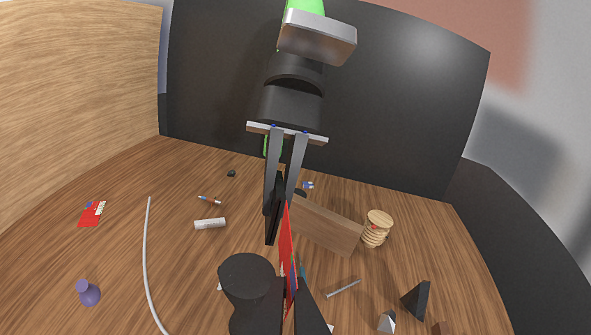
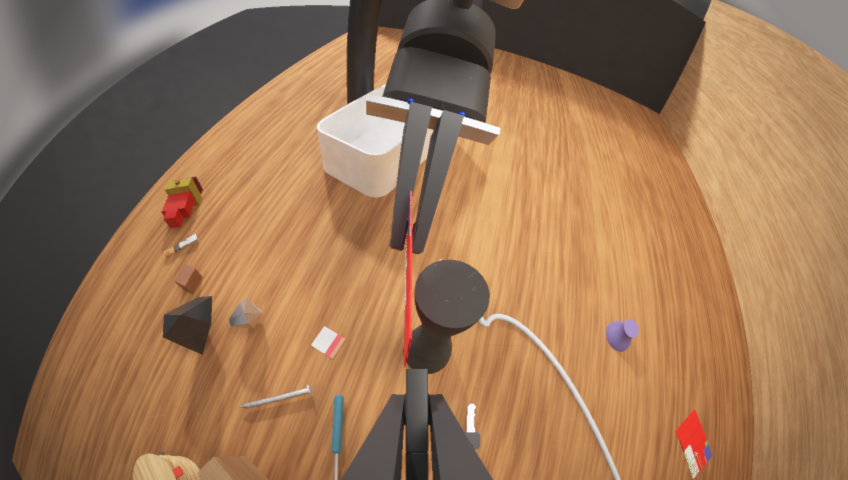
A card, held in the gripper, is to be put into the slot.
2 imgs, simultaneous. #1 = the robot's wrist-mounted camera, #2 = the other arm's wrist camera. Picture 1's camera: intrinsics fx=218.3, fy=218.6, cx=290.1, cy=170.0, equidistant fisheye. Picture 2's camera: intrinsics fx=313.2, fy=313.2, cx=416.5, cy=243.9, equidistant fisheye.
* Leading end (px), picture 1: (282, 223)
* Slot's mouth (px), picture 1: (274, 223)
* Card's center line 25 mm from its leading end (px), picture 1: (283, 243)
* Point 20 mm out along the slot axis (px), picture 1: (275, 236)
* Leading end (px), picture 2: (407, 355)
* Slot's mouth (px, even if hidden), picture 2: (416, 377)
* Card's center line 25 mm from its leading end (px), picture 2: (407, 310)
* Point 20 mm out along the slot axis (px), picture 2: (416, 340)
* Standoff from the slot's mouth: 10.1 mm
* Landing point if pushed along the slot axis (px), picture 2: (406, 375)
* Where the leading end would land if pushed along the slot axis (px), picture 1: (281, 216)
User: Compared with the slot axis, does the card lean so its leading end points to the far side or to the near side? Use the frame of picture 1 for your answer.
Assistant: Near side
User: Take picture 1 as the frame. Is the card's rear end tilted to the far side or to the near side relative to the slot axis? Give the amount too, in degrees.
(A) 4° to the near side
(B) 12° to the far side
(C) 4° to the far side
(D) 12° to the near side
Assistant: C
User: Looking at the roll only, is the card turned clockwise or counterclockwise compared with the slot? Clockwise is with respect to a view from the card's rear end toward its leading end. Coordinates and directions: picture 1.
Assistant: Counterclockwise
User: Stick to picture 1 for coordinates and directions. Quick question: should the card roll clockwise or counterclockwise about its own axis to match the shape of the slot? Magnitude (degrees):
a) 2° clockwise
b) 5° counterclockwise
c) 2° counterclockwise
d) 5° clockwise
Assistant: d
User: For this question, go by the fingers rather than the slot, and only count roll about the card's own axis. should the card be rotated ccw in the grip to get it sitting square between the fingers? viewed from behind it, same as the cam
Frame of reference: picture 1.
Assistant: yes
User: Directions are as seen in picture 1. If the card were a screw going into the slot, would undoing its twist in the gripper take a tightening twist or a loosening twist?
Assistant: It would take a loosening twist of 9 degrees.
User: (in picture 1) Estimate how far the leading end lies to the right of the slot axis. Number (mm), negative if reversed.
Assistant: 7.1
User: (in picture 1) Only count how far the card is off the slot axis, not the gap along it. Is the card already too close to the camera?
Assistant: Yes
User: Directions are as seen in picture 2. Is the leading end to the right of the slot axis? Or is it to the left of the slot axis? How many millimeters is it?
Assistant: 5.0 mm left
